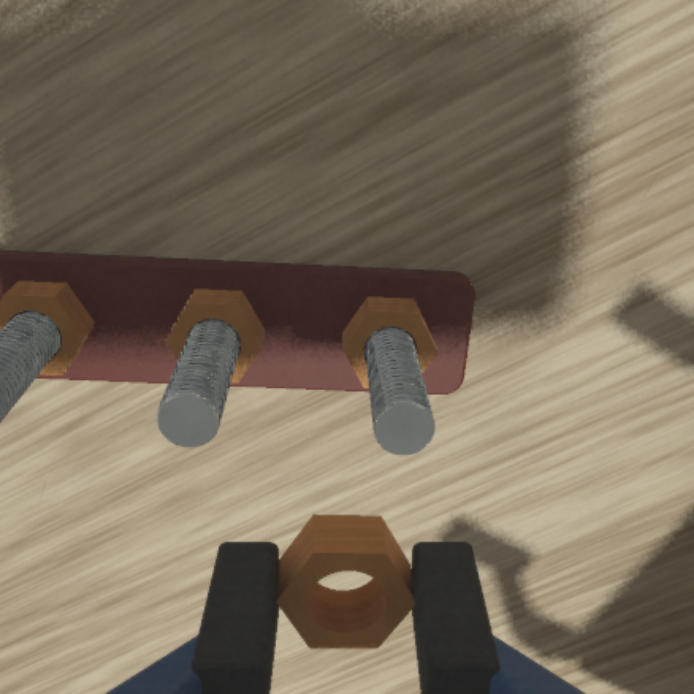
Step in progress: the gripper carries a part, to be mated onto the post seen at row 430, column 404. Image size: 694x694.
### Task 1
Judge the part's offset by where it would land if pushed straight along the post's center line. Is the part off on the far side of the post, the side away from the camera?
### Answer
Yes

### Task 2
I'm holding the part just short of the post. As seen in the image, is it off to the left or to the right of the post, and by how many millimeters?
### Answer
To the left, 13.0 mm

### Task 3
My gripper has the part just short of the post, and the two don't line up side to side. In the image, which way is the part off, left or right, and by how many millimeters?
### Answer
Left, 13.0 mm
